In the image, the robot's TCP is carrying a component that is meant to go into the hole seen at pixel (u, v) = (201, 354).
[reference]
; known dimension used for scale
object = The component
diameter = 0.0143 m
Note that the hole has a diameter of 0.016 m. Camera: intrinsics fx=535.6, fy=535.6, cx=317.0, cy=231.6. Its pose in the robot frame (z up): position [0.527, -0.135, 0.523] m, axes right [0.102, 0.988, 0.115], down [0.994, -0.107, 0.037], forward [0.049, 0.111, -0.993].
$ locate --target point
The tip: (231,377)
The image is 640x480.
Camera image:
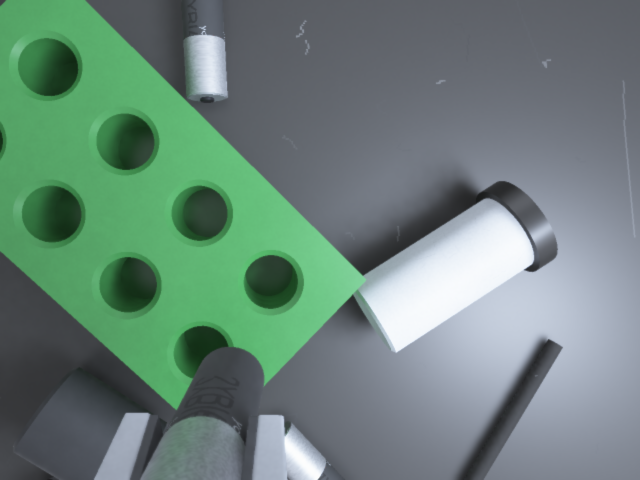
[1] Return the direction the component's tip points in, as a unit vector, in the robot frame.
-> [-0.10, 0.12, -0.99]

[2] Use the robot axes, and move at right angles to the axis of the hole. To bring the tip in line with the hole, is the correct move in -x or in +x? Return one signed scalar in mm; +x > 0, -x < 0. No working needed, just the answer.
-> 4.5

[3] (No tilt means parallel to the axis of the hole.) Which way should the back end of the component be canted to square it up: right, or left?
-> It should be canted right.

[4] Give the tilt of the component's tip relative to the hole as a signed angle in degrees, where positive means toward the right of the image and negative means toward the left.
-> +6°

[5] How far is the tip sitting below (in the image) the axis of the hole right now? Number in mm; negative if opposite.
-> -5.6

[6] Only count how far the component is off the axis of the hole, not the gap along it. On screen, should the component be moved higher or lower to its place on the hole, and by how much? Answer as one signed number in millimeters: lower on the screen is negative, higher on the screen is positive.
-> -5.6 mm

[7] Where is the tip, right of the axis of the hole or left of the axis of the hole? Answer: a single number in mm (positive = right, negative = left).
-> 10.5

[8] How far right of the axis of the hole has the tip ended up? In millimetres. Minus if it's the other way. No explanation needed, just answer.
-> 10.5

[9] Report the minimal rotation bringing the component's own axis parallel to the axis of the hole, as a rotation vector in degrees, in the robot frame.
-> [-7, -6, 0]

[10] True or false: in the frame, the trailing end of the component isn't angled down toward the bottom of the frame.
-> False
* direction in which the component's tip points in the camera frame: [-0.01, -0.15, 0.99]
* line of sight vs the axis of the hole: 16 deg
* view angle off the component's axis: 25 deg
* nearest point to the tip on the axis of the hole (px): (181,406)
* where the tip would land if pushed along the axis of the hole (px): (237,333)
